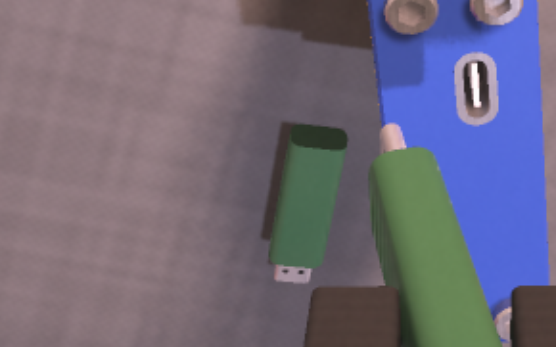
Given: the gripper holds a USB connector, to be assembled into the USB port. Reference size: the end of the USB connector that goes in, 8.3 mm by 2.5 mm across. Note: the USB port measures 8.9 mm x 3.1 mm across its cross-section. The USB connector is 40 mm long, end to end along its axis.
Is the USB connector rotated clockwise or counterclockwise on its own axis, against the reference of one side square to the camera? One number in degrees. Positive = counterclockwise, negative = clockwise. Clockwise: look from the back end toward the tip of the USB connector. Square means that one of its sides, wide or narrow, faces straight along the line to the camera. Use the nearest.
-12
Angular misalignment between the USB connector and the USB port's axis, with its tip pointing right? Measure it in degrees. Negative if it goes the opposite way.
-9
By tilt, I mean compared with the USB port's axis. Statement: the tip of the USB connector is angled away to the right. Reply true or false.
false
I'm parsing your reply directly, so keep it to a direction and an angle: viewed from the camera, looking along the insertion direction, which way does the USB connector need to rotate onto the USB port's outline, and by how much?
counterclockwise 3°
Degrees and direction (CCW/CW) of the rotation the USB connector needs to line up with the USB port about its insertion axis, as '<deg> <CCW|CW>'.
3 CCW
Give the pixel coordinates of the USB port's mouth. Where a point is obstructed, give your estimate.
(476, 89)
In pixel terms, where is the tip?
(390, 151)
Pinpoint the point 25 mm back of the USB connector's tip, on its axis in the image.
(439, 315)
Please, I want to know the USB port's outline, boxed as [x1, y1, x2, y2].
[462, 59, 489, 117]
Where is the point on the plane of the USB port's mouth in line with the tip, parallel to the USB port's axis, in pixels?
(387, 94)
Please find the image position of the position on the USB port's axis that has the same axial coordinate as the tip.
(486, 145)
